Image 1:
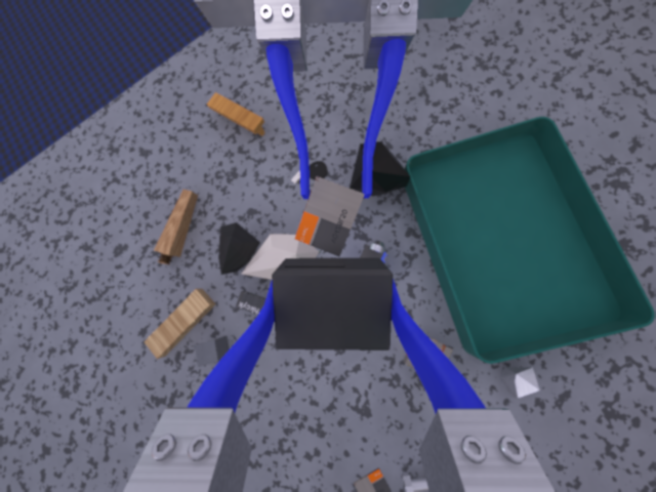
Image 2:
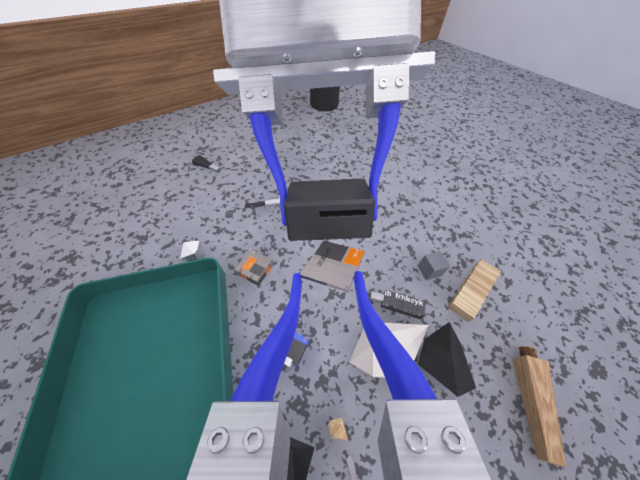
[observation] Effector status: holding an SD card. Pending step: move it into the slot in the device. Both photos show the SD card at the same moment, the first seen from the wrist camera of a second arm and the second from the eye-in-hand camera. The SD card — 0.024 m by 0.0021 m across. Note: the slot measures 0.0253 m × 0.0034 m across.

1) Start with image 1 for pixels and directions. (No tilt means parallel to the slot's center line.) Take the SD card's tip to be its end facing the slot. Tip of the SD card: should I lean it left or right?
Right.
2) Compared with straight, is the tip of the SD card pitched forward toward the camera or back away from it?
The tip is pitched back away from the camera.
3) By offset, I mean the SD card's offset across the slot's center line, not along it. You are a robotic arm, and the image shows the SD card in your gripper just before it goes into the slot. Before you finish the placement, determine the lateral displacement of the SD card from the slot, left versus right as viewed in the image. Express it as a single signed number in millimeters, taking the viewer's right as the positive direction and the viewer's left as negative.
+1.5 mm
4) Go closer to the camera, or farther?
Closer.
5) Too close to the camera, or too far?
Too far.
